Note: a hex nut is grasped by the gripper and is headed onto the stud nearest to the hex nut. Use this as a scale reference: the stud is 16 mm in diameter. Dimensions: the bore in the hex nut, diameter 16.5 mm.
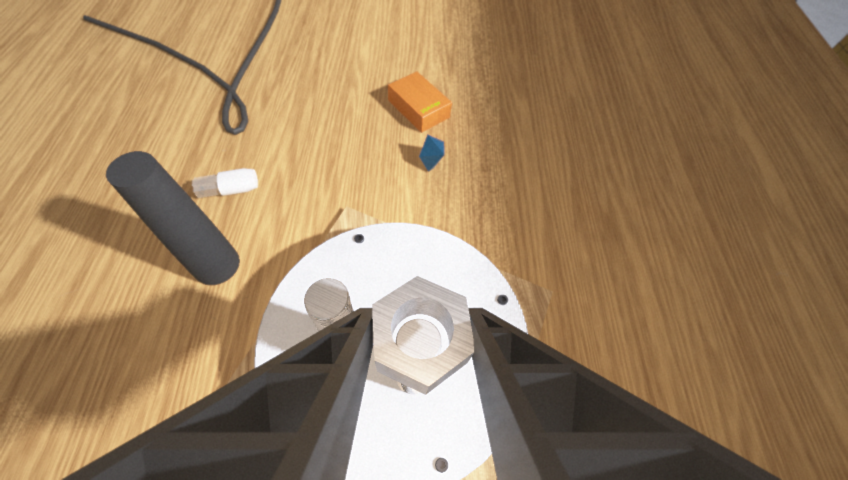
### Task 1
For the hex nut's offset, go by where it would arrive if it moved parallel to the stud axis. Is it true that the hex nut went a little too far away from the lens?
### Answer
No
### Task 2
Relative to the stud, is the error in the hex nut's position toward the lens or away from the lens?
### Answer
Toward the lens
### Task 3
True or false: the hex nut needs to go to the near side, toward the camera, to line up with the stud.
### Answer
False
